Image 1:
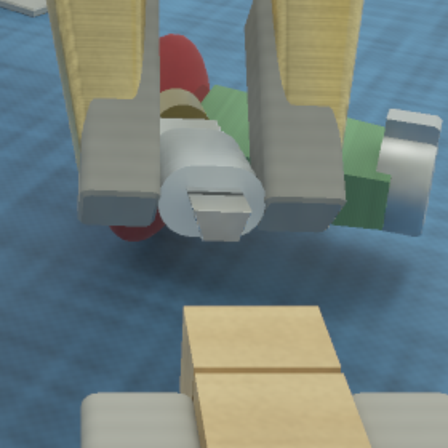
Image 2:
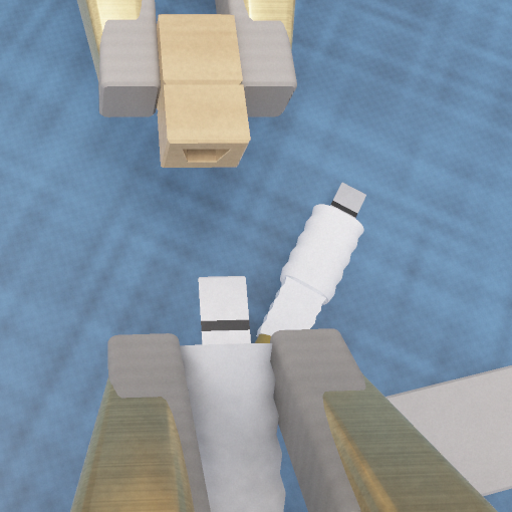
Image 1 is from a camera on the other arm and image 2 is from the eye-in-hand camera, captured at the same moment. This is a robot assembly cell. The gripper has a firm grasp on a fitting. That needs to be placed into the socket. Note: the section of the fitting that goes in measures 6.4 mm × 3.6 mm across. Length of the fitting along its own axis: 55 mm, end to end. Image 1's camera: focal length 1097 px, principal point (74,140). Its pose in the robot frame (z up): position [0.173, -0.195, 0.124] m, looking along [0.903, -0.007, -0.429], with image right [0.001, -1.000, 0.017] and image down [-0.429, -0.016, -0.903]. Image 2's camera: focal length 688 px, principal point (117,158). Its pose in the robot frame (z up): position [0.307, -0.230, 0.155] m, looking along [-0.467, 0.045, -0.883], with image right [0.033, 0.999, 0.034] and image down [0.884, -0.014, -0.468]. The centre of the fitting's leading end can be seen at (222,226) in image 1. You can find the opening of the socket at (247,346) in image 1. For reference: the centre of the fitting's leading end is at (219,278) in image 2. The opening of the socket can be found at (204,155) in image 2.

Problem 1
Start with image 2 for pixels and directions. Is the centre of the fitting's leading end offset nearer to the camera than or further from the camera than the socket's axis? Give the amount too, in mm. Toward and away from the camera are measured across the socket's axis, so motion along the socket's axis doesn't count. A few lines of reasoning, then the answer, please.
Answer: Image 2: tip at (219,278), socket at (204,155)
Image 1: tip at (222,226), socket at (247,346)
Let g be the gap along the axis, d the offset away from image 2's camera, and s the offset to the right in image 2
s ≈ 0.5 mm
In image 2 it looks 17.0 mm out along the axis: 0.9 g + 0.43 d = 17.0
In image 1 it looks 13.1 mm out along the axis: 0.58 g - 0.73 d + 0.38 s = 13.1
Solving: g = 19.8 mm, d = -1.9 mm
Answer: nearer, 1.9 mm

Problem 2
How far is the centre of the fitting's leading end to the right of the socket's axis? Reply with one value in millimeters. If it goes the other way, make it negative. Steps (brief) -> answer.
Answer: Tip at (219,278), socket at (204,155)
Gap along the axis ≈ 19.8 mm
Pushed straight in, it lands at (206,149)
Its miss has a component of 3.2 px to the right
Scale that way ≈ 6.65 px/mm
Offset = 3.2 / 6.65 = 0.5 mm
Answer: 0.5

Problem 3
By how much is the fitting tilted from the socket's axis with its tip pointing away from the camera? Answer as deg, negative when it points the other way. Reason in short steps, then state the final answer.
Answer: If it were straight, the fitting would be seen about 74° from end-on
It's seen about 83° from end-on
Its tail end leans 83 - 74 = 9° further from the camera, so its tip points nearer to the camera
Answer: -9

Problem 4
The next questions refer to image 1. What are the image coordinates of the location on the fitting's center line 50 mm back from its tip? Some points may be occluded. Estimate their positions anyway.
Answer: (178,121)

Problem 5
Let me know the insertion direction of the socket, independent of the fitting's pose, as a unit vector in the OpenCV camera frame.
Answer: [0.00, 0.40, -0.92]

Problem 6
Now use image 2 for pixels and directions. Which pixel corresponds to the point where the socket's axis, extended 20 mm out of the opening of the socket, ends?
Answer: (216,283)

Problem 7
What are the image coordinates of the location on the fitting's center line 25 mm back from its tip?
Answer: (233,476)

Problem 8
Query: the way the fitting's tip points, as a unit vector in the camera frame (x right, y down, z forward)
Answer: [-0.03, -0.96, 0.29]

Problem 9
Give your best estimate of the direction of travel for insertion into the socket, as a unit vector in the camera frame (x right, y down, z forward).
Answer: [-0.03, -0.90, 0.44]

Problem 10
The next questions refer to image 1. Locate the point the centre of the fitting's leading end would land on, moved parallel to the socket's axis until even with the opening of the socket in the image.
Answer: (248,326)
